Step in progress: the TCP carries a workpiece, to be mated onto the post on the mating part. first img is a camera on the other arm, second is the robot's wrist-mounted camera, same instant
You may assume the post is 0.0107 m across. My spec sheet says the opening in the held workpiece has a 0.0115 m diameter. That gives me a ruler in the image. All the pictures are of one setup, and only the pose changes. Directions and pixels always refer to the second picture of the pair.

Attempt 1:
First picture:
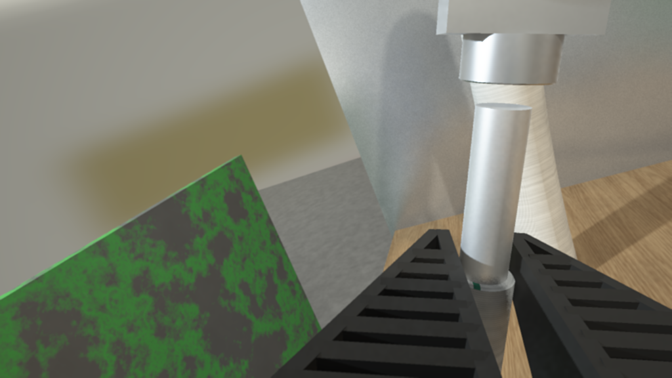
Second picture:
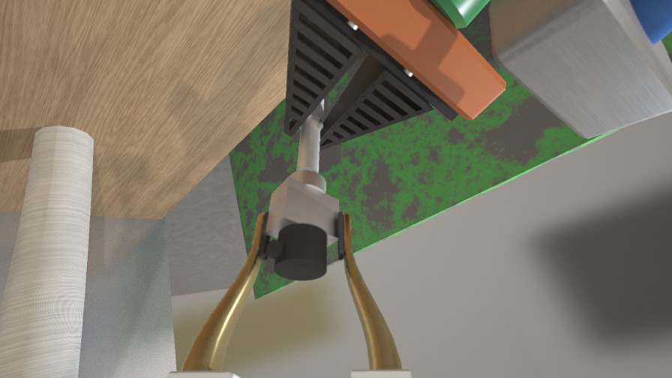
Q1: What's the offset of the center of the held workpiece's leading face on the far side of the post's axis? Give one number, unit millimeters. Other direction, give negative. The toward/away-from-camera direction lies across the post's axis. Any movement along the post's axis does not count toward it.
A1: 0.0
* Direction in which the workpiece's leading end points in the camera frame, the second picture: [-0.01, -0.77, 0.63]

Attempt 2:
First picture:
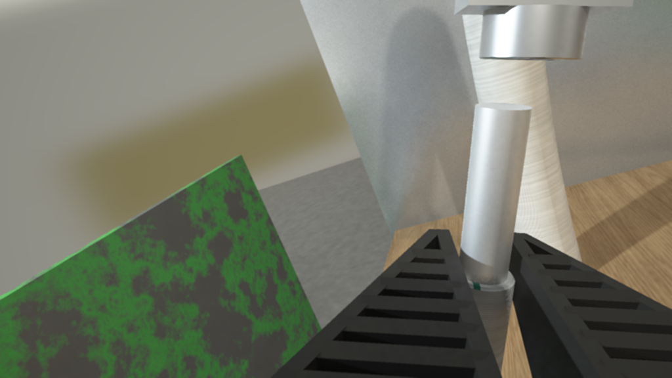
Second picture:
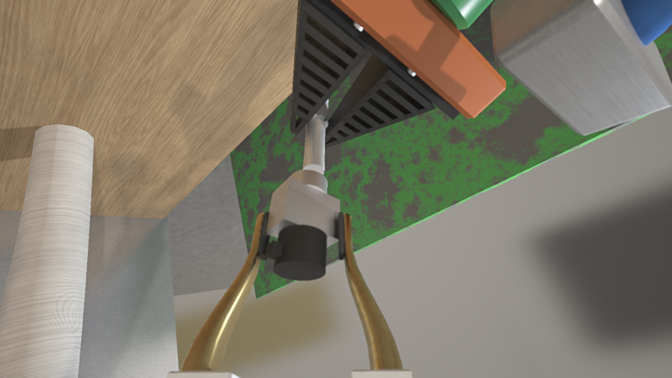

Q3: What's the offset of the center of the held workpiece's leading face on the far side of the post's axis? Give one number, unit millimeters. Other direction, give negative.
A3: -2.6
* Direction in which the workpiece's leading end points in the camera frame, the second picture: [0.02, -0.79, 0.61]

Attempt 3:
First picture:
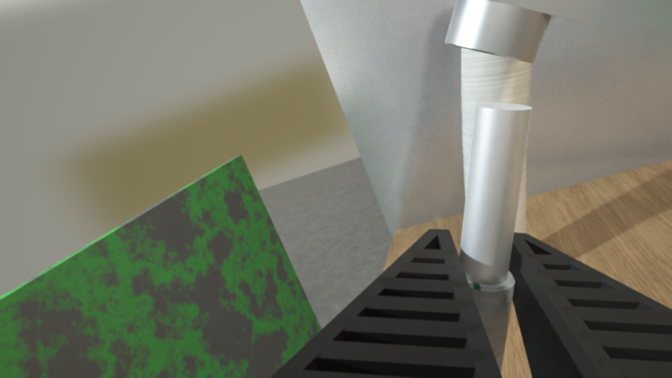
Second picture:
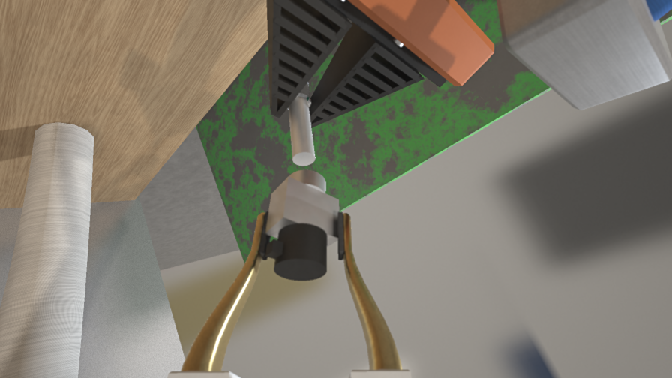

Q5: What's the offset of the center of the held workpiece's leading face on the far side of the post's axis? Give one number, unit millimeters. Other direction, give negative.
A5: +5.0
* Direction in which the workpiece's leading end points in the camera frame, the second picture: [-0.01, -0.77, 0.63]

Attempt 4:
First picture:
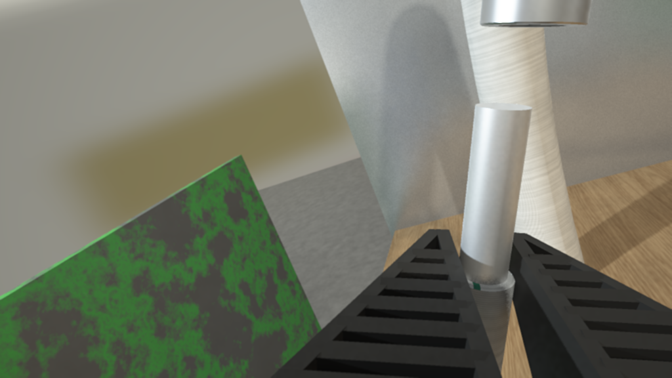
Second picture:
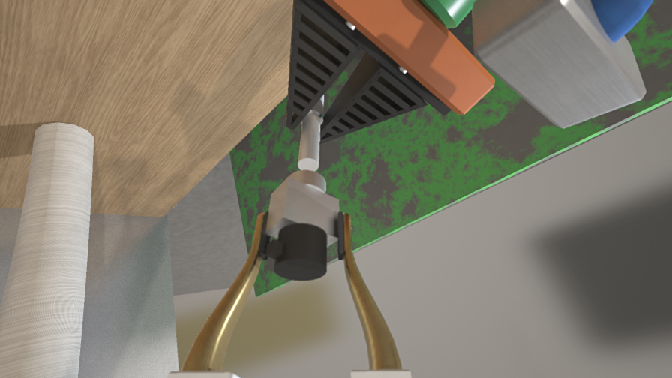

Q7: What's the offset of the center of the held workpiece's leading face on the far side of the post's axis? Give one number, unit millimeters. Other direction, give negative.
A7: -4.1
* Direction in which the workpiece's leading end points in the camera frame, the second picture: [-0.01, -0.77, 0.63]

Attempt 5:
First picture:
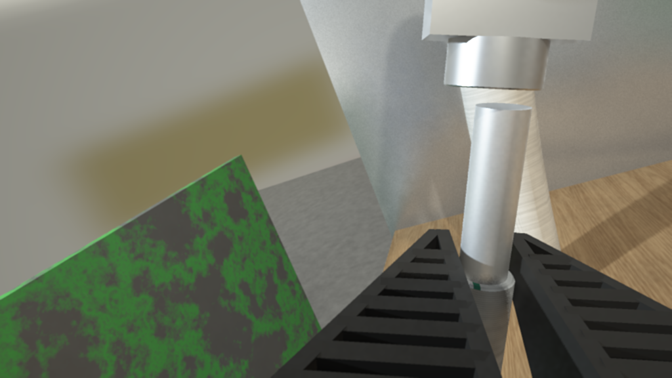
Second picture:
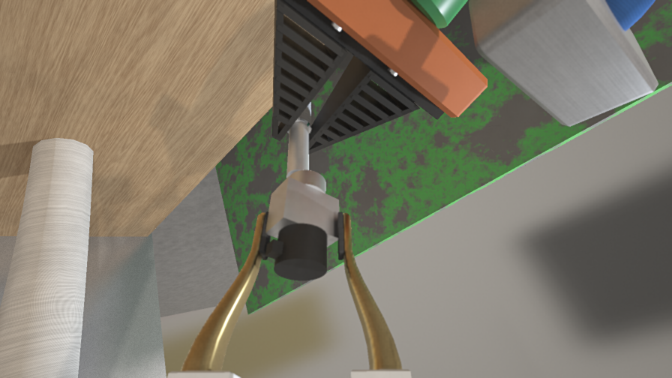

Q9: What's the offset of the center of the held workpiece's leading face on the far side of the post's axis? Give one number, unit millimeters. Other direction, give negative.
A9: -0.5
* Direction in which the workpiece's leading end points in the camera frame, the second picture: [-0.01, -0.77, 0.63]
